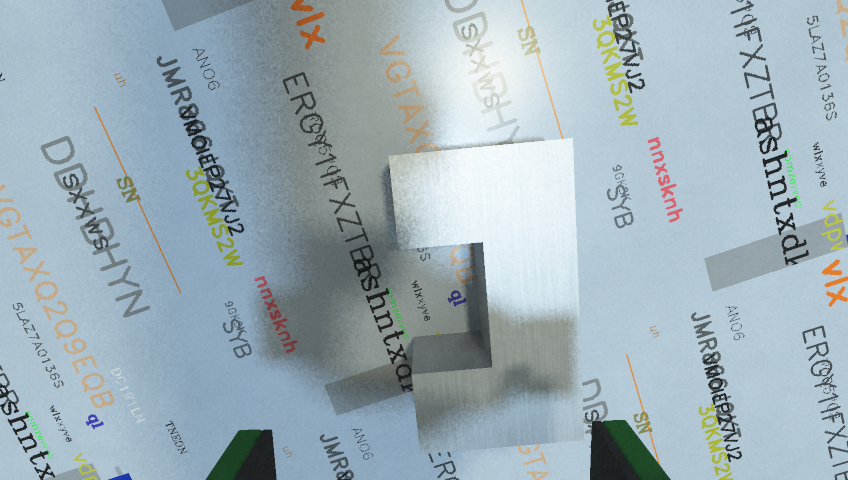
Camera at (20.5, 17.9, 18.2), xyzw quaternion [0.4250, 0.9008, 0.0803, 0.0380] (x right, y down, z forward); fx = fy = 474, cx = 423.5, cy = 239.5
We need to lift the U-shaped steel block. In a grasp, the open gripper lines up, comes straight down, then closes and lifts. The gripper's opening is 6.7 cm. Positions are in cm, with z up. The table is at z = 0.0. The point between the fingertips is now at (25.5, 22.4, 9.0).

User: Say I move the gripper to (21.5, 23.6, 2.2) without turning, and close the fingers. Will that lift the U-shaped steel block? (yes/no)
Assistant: yes

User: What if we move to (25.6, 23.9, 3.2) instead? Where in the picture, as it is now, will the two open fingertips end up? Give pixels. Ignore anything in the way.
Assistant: (363, 388) and (561, 383)

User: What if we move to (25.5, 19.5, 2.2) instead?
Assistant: (272, 299) and (463, 294)

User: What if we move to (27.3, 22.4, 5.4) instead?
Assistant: (280, 434) and (506, 428)

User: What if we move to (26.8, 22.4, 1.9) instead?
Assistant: (315, 371) and (498, 366)

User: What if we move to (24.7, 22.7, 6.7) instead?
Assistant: (332, 400) and (588, 394)

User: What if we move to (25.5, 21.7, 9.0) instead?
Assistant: (253, 459) and (567, 451)
